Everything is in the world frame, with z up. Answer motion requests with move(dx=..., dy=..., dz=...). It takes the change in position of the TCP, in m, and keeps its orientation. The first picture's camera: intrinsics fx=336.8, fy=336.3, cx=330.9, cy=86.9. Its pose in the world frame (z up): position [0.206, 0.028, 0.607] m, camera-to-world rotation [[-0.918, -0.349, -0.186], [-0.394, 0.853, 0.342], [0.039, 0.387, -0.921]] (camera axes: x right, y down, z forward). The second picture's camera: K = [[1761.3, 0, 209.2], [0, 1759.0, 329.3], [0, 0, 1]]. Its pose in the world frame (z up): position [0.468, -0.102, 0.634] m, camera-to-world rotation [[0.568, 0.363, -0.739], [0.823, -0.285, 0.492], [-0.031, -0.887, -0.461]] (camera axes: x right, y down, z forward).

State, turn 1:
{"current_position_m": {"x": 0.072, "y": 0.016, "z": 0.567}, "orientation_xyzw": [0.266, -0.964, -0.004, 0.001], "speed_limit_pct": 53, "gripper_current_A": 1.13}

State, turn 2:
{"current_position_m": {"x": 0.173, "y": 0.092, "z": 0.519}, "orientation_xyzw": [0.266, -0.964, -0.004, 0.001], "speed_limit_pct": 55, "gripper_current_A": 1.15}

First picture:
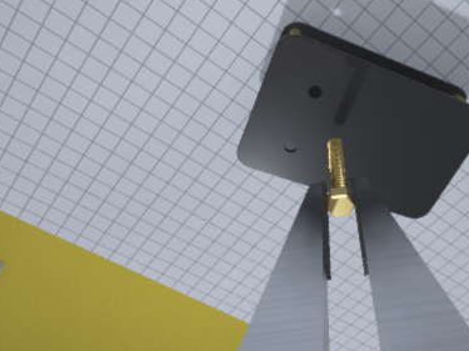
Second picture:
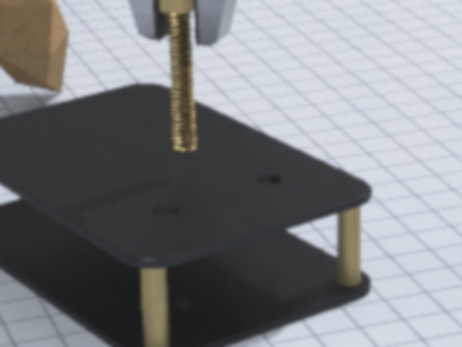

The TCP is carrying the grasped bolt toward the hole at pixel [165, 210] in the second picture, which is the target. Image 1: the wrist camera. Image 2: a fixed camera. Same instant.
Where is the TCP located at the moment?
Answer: {"x": 0.173, "y": 0.092, "z": 0.519}

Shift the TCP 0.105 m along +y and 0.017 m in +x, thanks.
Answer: move(dx=0.017, dy=0.105, dz=0.000)
